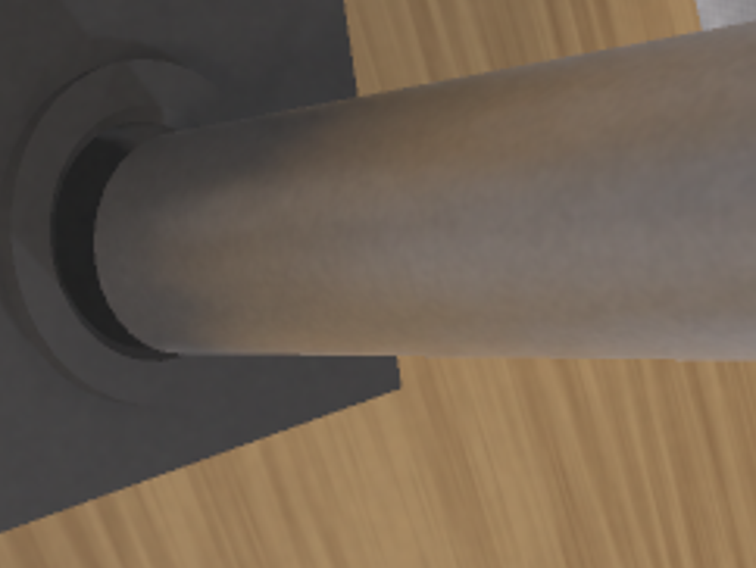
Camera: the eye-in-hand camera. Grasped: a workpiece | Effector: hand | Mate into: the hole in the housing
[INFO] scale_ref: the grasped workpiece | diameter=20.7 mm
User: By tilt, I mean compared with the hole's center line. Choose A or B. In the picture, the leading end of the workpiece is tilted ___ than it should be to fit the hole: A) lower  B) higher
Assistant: B
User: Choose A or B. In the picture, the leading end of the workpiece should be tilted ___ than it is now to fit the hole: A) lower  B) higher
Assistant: A
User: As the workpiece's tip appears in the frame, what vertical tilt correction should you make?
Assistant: Tip tilted down
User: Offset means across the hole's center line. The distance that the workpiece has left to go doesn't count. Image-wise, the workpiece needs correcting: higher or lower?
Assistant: Higher
